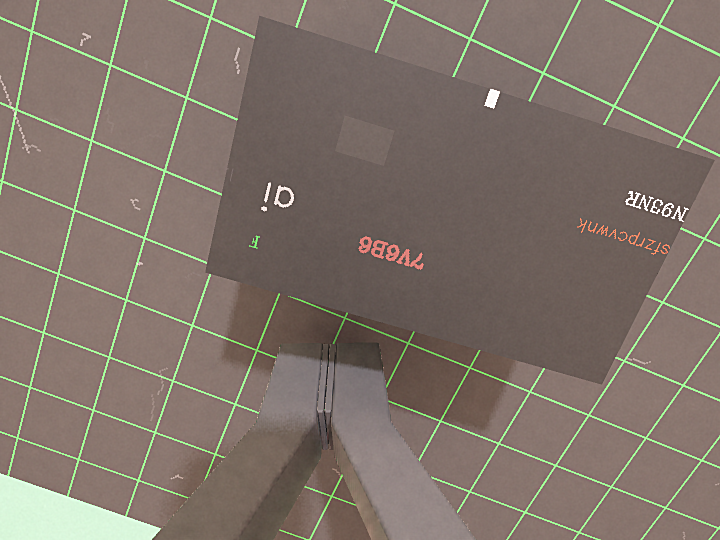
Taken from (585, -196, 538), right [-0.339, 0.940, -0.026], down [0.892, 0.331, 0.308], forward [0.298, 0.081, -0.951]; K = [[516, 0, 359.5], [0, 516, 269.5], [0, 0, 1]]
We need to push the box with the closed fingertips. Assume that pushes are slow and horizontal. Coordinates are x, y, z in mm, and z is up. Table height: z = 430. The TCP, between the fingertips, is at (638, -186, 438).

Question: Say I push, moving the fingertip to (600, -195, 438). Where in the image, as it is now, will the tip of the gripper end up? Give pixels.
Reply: (349, 181)

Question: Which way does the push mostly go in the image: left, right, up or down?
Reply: up

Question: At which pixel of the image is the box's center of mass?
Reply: (434, 198)

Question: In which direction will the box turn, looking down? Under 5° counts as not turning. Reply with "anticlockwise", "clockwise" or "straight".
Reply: clockwise

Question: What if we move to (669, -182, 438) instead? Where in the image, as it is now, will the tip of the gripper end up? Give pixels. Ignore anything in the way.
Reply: (305, 479)

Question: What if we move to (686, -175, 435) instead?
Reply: (312, 532)

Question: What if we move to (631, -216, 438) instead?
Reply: (207, 290)
